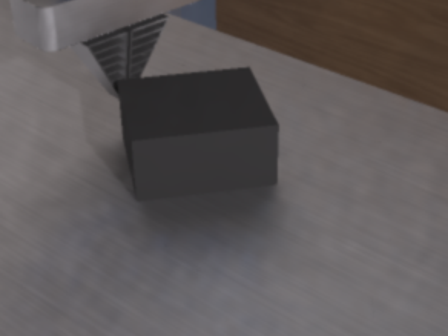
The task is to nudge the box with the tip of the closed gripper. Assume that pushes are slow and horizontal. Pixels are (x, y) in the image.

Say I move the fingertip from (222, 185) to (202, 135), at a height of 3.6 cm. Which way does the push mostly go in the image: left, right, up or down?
up

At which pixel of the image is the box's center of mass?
(195, 131)

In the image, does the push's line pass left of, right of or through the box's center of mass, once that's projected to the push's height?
Through it

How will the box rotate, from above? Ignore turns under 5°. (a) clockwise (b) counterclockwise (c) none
c
